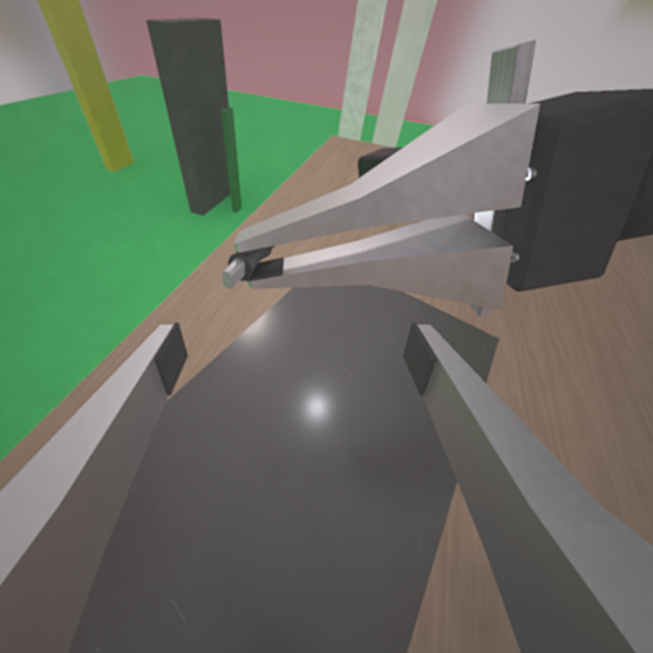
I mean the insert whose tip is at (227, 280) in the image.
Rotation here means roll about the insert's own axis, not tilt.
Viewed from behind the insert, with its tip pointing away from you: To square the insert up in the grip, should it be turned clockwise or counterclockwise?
clockwise
